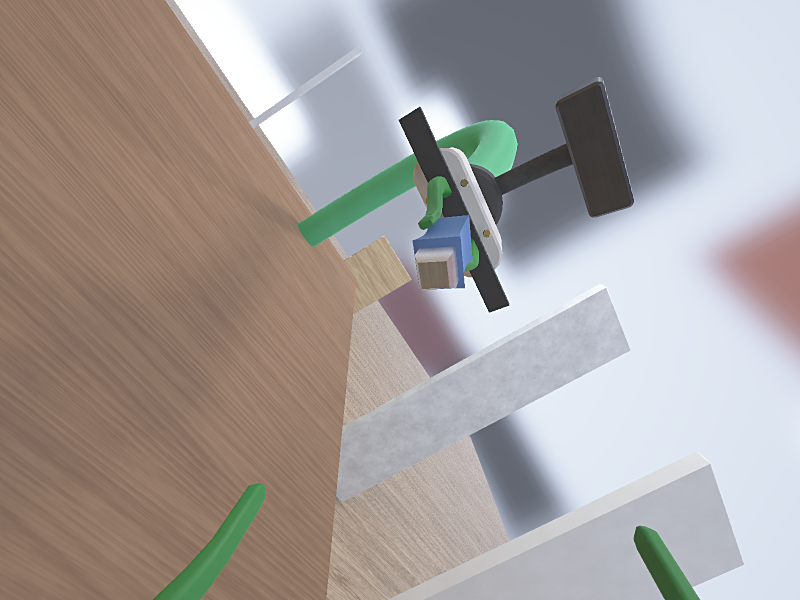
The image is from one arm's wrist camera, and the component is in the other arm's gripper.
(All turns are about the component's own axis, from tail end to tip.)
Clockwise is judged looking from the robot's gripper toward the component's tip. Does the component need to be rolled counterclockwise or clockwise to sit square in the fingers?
Clockwise
